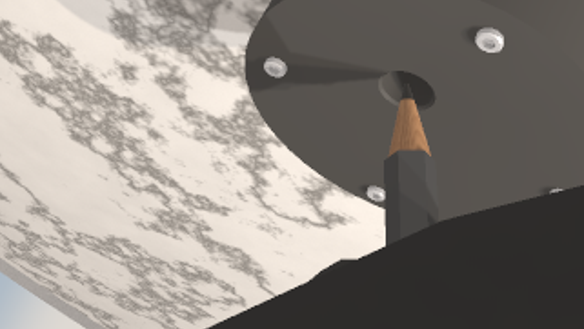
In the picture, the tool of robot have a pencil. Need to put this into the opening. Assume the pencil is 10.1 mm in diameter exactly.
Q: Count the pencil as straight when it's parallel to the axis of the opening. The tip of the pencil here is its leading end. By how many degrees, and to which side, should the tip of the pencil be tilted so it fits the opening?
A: 20° to the right
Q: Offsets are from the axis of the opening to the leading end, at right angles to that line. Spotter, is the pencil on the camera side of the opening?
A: Yes
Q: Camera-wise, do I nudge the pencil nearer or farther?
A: farther
